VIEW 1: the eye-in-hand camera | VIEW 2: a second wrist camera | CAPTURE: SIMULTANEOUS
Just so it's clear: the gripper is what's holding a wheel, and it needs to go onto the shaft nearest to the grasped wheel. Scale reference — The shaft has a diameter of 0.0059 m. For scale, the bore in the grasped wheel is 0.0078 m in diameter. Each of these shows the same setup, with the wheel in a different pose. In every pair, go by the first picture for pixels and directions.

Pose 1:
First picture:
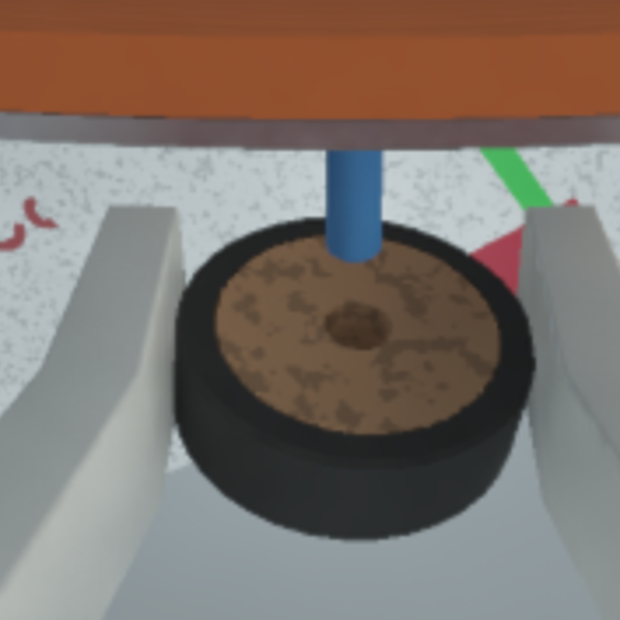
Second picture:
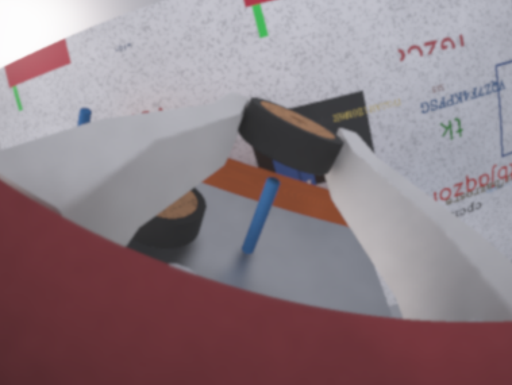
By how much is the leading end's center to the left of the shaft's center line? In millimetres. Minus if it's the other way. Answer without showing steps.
-0.5
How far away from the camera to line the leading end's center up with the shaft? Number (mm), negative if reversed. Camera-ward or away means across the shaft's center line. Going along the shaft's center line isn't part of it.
-2.2
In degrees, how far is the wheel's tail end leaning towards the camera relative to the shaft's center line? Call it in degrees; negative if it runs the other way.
-5
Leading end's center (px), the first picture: (358, 325)

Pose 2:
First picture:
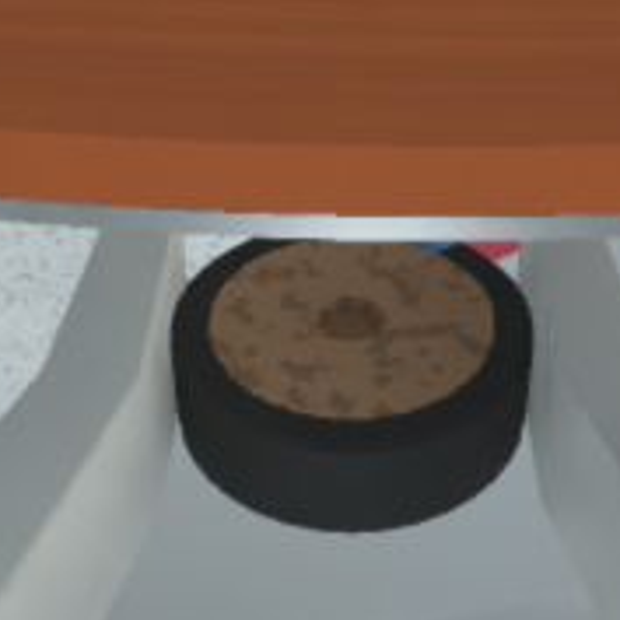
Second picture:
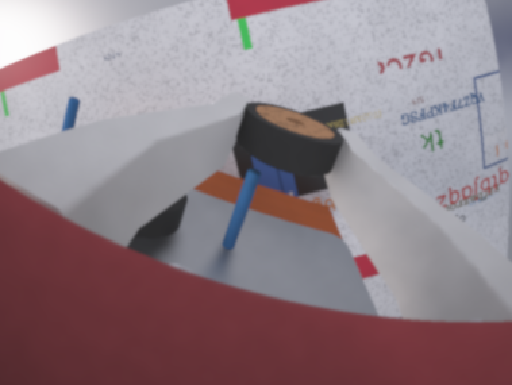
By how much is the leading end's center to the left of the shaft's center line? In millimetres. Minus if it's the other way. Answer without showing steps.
8.4
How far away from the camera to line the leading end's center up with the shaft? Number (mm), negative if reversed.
2.1
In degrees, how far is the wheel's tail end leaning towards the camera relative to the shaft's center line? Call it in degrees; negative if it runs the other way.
6
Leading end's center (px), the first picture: (351, 318)

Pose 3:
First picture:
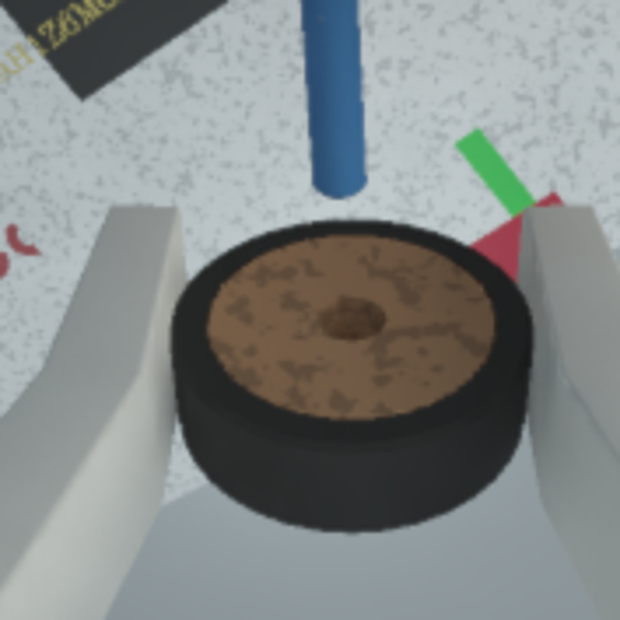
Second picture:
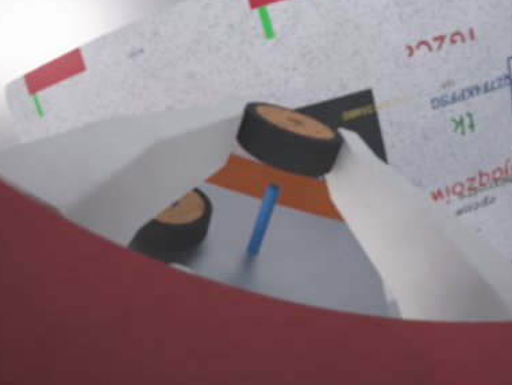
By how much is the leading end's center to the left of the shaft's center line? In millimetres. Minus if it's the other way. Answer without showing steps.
-0.5
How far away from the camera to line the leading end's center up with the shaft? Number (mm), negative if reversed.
0.8
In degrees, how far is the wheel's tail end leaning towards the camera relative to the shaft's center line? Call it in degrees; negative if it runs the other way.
-5
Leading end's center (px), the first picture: (351, 318)

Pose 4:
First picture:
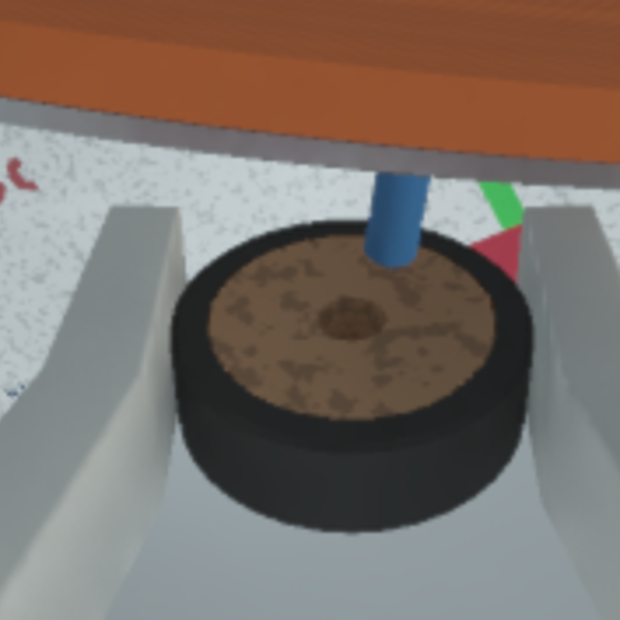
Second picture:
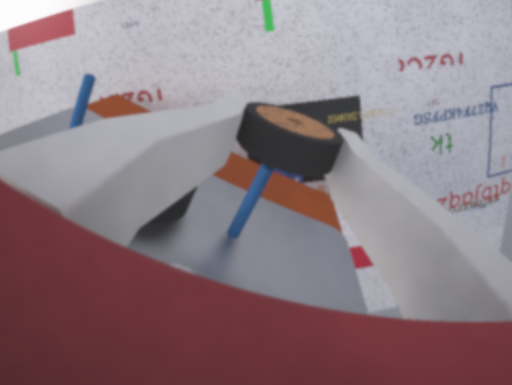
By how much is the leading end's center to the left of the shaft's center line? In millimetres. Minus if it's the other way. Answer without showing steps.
2.9
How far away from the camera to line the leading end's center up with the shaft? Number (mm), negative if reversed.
1.8
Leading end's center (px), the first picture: (351, 318)

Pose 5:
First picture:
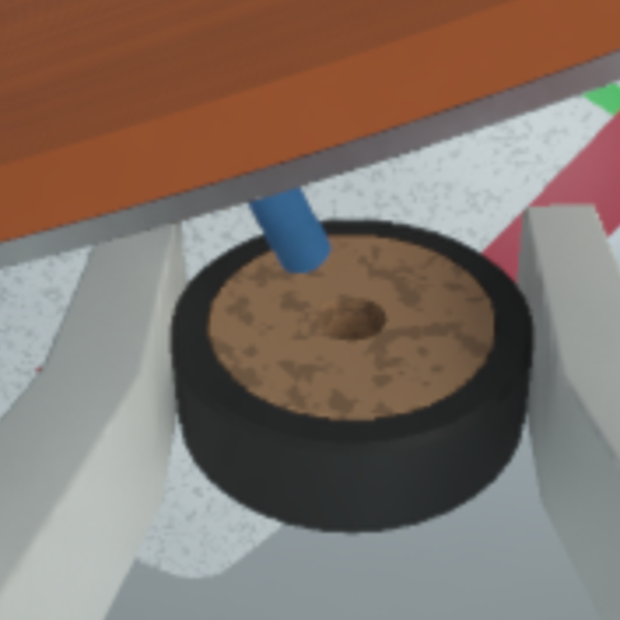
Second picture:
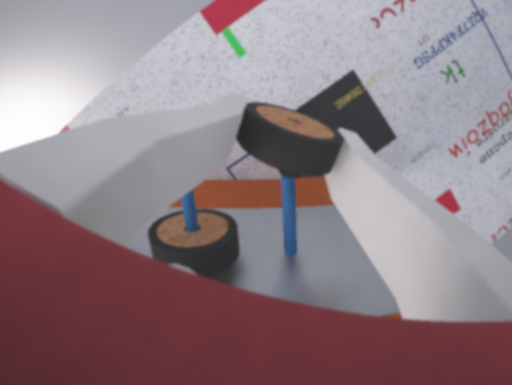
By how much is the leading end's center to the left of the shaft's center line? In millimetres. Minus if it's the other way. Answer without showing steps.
-1.1
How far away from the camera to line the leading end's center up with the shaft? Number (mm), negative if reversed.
0.6
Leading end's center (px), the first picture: (351, 318)
